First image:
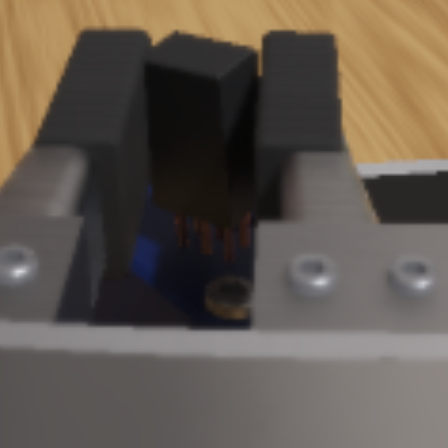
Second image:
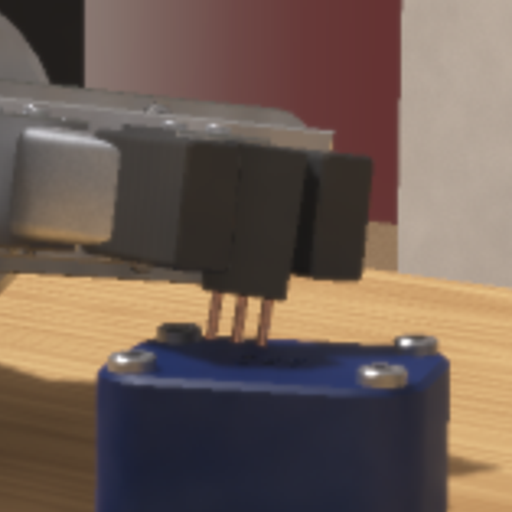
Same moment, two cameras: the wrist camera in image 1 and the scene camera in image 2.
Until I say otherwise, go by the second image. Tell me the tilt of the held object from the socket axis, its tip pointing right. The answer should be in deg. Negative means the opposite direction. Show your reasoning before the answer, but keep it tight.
Tip at [236, 342]
20 mm back along its center line: [257, 197]
If it were straight, that would be at [238, 197]
The difference has a component of 18.7 px right
At about 7.27 px/mm, that's 18.7 / 7.27 = 2.6 mm
Its top leans asin(2.6 / 20) = 7° that way, so its tip points left
Answer: -7
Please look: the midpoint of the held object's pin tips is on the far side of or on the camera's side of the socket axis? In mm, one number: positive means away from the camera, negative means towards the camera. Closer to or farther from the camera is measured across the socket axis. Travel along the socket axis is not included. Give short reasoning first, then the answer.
The second image: tip at [236, 342], socket at [270, 360]
The first image: tip at [214, 244], socket at [222, 212]
Let g be the gap along the axis, d the offset away from the second image's camera, and s the offset to the right in the second image
s ≈ -4.7 mm
In the second image it looks 2.5 mm out along the axis: 0.98 g + 0.18 d = 2.5
In the first image it looks -4.2 mm out along the axis: 0.85 g - 0.45 d + 0.28 s = -4.2
Solving: g = 1.0 mm, d = 8.3 mm
Answer: 8.3
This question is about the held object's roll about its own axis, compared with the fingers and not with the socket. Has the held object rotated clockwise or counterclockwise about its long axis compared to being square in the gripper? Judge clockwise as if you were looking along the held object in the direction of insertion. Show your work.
Across its tip, its midline runs from [207, 338] to [264, 346]
Square in the fingers, that would run from [211, 339] to [260, 345]
So it's rolled about 29° clockwise
Answer: Clockwise
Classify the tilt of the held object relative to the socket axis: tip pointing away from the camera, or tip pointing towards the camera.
Towards
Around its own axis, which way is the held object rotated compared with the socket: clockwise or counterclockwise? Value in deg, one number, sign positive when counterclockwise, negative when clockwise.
17
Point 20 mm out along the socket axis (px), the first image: [240, 77]
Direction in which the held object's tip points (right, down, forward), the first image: [0.05, 0.87, 0.49]
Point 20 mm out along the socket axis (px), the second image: [272, 213]
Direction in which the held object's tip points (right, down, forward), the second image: [-0.14, 0.98, -0.11]
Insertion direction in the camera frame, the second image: [-0.02, 1.00, 0.04]
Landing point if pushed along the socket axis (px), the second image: [236, 349]
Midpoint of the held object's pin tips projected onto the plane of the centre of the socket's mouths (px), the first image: [213, 251]
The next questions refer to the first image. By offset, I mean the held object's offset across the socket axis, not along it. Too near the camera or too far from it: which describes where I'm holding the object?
Too near the camera.
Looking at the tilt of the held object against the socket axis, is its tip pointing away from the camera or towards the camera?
Away
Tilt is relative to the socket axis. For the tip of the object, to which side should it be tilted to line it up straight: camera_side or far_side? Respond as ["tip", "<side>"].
["tip", "camera_side"]
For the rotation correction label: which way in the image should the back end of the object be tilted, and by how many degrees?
Right, 11°
